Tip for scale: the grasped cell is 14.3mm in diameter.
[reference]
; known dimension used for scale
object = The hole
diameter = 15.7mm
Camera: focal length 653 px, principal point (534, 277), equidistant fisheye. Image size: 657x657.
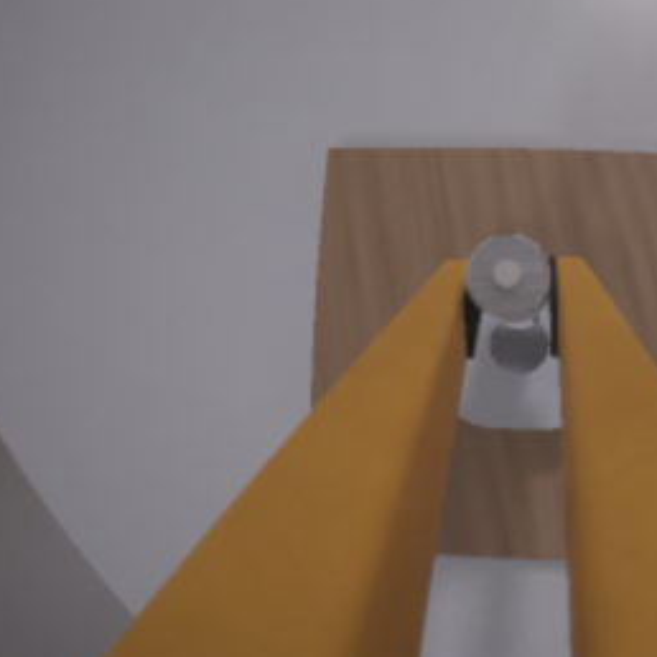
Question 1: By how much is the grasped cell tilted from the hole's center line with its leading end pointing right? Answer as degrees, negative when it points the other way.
1
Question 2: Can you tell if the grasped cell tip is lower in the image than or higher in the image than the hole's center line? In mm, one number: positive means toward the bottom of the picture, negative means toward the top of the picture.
-10.7
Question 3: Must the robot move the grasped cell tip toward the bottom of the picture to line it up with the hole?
yes
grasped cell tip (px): (519, 299)
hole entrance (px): (519, 344)
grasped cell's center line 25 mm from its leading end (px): (514, 289)
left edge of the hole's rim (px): (489, 344)
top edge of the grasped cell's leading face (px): (519, 270)
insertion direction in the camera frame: [0.01, 0.13, 0.99]
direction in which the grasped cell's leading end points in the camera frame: [0.02, 0.12, 0.99]
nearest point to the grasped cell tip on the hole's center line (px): (518, 343)
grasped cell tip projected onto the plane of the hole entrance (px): (520, 304)
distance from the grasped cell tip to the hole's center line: 10.7 mm
